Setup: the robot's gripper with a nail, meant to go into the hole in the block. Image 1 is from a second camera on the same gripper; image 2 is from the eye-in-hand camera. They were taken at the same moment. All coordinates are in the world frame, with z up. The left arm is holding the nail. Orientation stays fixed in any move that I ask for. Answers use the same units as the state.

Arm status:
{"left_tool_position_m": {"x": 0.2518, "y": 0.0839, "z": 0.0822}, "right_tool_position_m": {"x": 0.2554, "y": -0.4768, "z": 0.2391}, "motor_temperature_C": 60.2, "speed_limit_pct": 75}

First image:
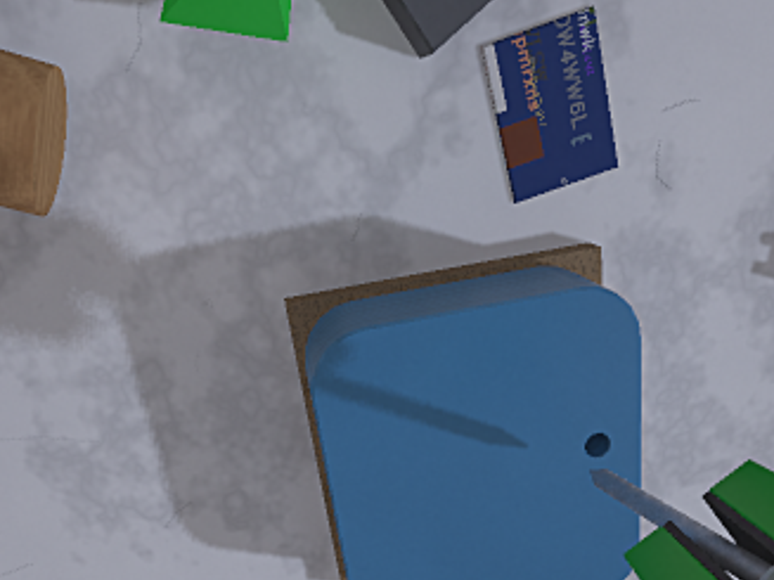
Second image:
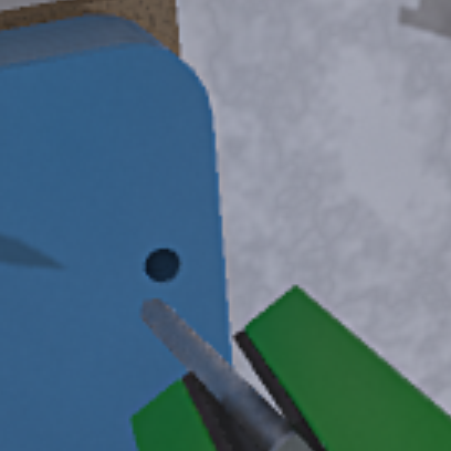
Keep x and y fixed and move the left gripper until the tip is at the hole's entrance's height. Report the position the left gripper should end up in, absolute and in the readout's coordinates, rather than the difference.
{"x": 0.2518, "y": 0.0839, "z": 0.0735}
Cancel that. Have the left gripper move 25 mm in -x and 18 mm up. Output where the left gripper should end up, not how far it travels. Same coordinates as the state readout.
{"x": 0.2268, "y": 0.0839, "z": 0.1002}
